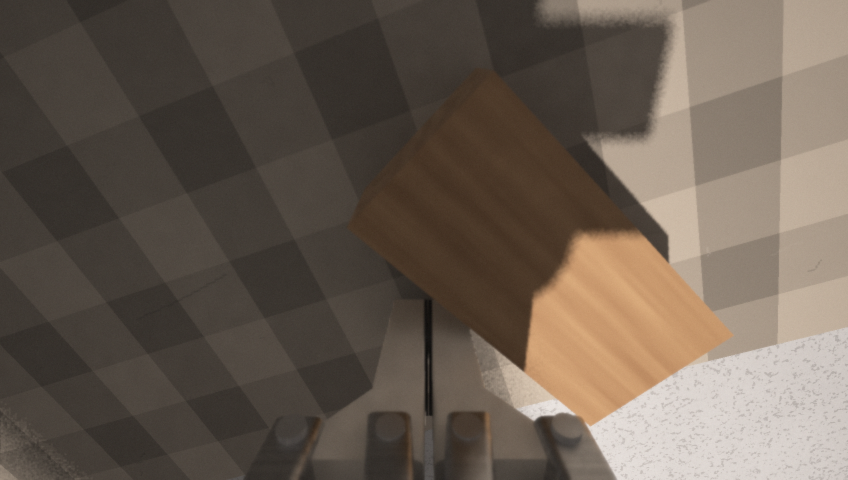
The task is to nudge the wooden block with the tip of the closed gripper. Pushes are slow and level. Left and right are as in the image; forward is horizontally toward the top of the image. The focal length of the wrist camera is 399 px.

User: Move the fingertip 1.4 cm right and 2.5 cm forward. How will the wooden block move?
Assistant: It slides, and turns clockwise by about 30° (seen from above).
